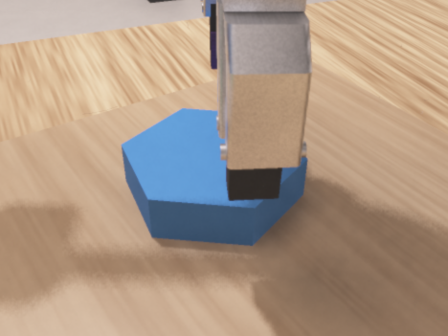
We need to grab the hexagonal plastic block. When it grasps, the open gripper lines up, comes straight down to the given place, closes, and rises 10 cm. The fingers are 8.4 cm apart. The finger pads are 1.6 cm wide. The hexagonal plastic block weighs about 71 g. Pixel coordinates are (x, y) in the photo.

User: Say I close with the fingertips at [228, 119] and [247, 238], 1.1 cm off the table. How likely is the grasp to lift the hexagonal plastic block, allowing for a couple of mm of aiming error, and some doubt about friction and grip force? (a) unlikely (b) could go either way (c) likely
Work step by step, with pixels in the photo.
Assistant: Way in: clear.
The fingers overlap it by 0.8 cm from their tips.
Width at the pads: 7.2 cm
Once gripped, the pads press on it about 5° from head-on.
Weight: about 71 g
Center of mass: [214, 170], 0.9 cm horizontally from the middle of where it's gripped
The pads can hold that.
Answer: c
